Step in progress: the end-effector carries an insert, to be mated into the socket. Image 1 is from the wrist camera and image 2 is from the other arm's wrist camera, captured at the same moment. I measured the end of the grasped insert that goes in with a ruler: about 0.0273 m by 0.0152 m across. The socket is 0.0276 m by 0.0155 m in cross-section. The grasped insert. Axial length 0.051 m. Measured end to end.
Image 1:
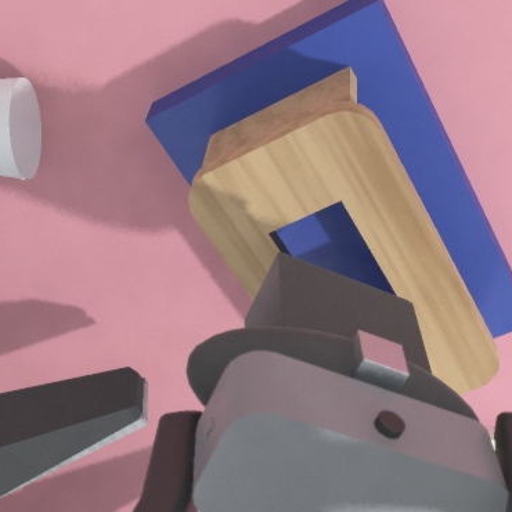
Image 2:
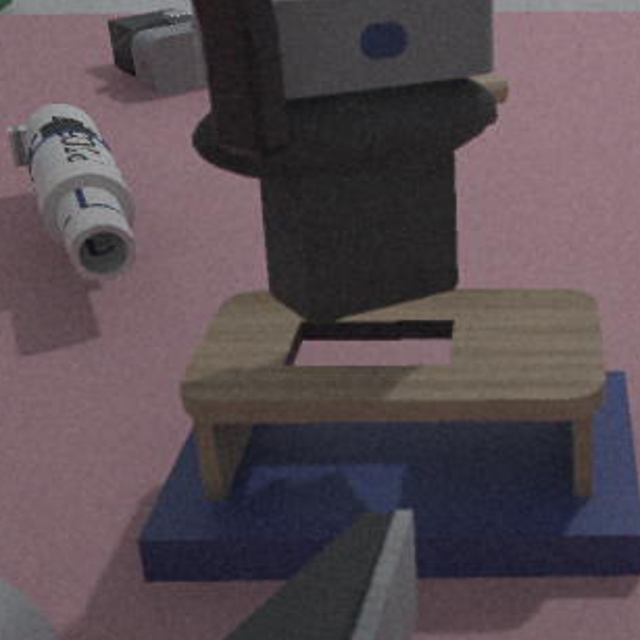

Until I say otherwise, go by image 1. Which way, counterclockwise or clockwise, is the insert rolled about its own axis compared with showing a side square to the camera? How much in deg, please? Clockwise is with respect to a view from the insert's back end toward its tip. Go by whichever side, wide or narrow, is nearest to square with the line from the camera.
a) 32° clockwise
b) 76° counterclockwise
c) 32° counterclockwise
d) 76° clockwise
a
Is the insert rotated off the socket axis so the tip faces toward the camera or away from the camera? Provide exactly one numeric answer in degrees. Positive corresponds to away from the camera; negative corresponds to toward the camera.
3
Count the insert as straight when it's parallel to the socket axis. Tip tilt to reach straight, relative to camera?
3° toward the camera.
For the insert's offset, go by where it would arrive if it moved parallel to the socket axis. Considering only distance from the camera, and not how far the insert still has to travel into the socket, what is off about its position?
It is too far from the camera
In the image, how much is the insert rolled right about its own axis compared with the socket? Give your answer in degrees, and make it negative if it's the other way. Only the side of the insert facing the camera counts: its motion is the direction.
-36
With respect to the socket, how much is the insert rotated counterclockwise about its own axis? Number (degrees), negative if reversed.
36
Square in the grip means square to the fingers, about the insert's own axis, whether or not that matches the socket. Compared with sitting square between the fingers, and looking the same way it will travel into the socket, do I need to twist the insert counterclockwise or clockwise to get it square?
counterclockwise
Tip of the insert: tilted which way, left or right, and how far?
6° to the left
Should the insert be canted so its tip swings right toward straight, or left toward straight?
Right
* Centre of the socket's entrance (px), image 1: x=338, y=272
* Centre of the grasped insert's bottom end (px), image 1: x=328, y=307
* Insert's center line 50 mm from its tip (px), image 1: x=355, y=498
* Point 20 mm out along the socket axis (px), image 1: x=337, y=335
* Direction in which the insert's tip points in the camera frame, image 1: [-0.10, -0.60, 0.79]
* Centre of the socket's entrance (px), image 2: x=371, y=342
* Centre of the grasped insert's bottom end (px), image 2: x=365, y=294
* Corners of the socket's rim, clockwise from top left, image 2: x=300, y=320, x=454, y=320, x=448, y=364, x=282, y=365
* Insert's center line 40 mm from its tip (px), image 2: x=351, y=57
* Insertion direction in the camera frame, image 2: [-0.01, 0.90, 0.44]
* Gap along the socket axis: 10.4 mm
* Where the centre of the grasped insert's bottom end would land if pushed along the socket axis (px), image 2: x=369, y=347
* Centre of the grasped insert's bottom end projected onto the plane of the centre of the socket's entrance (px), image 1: x=329, y=275
